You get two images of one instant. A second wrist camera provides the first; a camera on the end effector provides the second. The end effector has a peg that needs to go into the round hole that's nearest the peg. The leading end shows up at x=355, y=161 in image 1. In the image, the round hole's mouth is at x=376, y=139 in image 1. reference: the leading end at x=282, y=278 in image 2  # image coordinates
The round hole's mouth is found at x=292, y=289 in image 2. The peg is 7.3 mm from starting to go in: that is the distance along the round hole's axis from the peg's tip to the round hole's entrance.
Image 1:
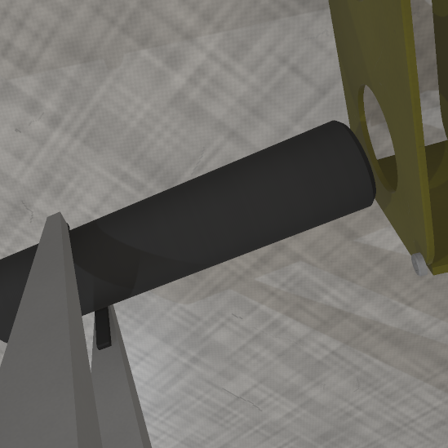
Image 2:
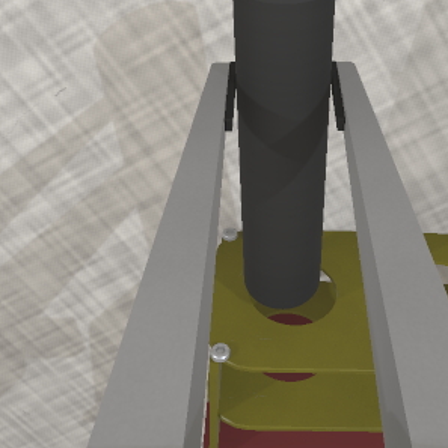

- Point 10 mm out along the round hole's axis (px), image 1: x=342, y=149
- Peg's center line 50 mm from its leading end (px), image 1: x=205, y=221
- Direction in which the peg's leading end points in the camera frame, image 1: [0.90, -0.37, -0.21]
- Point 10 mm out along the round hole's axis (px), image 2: x=294, y=270
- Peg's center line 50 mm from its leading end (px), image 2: x=282, y=185
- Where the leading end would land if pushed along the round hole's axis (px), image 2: x=281, y=292
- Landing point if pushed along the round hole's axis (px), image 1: x=380, y=154
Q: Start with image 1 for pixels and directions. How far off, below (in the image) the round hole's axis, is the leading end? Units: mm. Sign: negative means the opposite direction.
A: 4.9
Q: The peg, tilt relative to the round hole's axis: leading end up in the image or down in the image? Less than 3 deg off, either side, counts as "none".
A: Up
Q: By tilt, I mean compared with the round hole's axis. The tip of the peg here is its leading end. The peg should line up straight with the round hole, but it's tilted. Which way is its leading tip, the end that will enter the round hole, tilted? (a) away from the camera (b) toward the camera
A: a
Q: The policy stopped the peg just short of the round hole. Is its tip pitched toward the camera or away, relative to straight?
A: Its tip is pitched away from the camera.
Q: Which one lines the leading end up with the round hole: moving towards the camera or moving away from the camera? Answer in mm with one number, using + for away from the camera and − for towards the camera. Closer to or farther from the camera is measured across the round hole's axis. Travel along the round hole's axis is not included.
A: -0.8
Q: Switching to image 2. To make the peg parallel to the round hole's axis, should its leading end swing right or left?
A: Left
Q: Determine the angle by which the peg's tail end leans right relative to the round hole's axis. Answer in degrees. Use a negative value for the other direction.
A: -2
